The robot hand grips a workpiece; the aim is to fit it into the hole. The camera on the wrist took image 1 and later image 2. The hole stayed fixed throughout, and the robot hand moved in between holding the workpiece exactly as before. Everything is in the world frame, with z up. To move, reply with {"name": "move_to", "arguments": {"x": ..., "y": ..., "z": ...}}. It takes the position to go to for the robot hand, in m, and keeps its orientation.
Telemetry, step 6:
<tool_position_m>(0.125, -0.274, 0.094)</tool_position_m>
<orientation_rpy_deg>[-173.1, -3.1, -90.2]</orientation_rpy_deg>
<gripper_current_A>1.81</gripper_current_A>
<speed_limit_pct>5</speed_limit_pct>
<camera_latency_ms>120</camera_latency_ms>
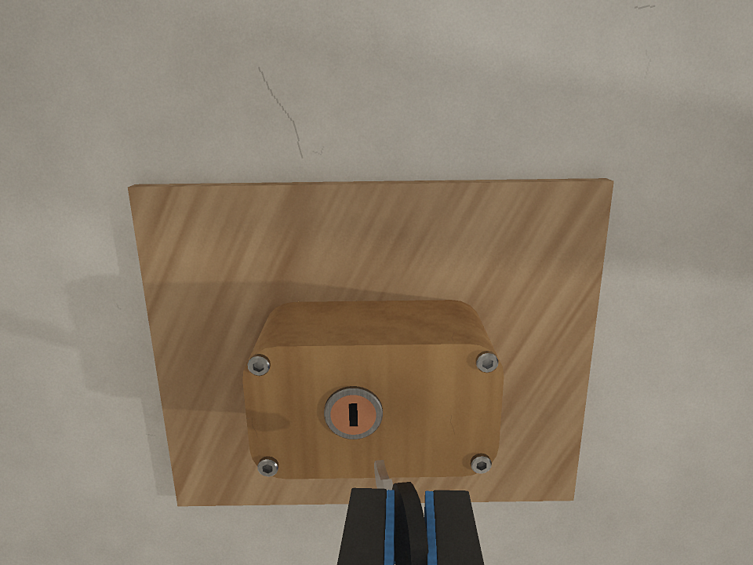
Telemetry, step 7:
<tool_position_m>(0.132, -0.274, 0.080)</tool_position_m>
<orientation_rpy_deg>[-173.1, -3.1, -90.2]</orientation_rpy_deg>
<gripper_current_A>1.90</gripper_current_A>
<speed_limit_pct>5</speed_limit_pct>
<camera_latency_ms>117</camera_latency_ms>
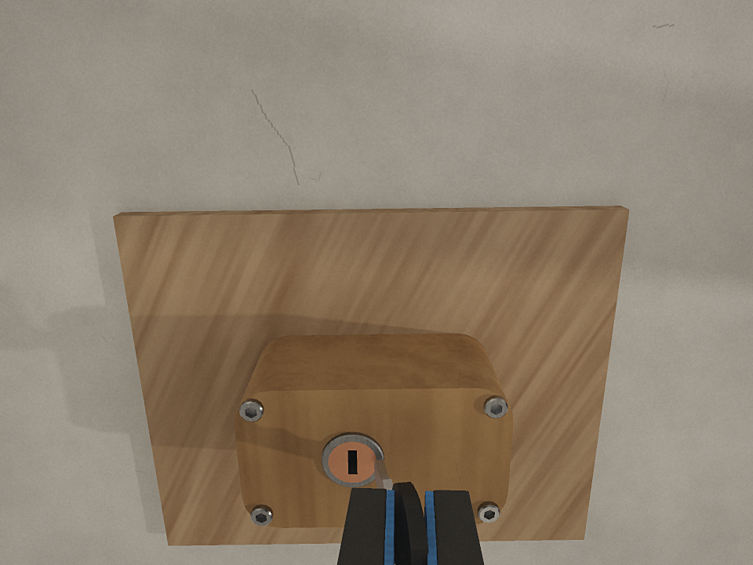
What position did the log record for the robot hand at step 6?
(0.125, -0.274, 0.094)
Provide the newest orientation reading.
[-173.1, -3.1, -90.2]
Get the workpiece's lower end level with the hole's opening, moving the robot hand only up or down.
{"name": "move_to", "arguments": {"x": 0.132, "y": -0.274, "z": 0.078}}
